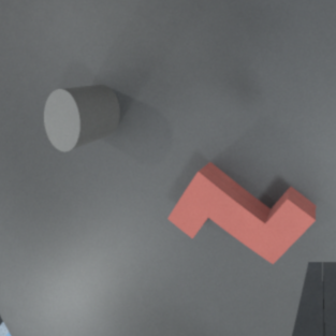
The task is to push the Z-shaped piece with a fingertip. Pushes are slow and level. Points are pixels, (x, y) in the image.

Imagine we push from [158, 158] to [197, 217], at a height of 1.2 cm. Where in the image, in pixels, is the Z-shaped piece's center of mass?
[240, 213]

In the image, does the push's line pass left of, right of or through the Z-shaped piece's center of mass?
Left of it

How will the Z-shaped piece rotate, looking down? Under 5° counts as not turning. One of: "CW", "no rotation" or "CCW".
CCW
